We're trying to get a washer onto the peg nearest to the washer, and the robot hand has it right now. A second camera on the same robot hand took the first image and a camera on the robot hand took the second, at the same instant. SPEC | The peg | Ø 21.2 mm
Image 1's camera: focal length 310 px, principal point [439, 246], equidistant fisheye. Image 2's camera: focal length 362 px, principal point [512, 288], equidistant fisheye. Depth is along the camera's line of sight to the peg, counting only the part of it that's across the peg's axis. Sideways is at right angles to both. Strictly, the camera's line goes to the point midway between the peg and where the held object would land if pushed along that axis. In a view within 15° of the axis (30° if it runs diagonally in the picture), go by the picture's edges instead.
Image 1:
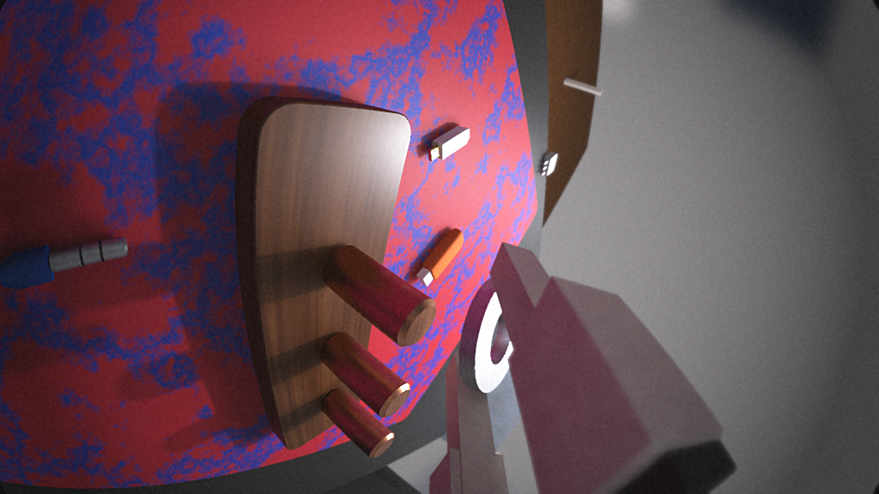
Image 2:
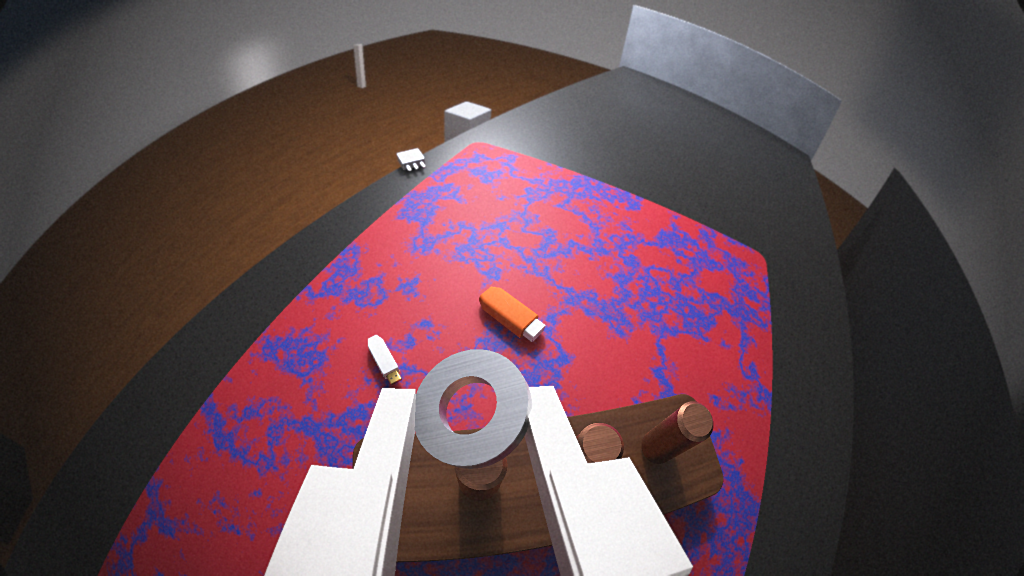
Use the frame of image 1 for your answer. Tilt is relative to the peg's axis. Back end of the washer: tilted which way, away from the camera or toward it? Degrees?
Toward the camera, 13°

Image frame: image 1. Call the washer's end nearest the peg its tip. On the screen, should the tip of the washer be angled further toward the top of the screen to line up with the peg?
Yes

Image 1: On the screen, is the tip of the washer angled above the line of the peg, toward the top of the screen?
No

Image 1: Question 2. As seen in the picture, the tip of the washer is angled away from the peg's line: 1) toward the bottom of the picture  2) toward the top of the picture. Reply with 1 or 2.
1

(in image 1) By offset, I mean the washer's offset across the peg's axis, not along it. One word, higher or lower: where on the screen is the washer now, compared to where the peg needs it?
higher

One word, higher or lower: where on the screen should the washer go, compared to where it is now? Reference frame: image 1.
lower

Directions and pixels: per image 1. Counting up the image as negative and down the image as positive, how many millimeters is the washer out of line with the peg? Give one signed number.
-11 mm

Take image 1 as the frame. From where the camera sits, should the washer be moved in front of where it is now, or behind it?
in front

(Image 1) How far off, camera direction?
12 mm too far from the camera.

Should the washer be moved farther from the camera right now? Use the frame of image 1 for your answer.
No
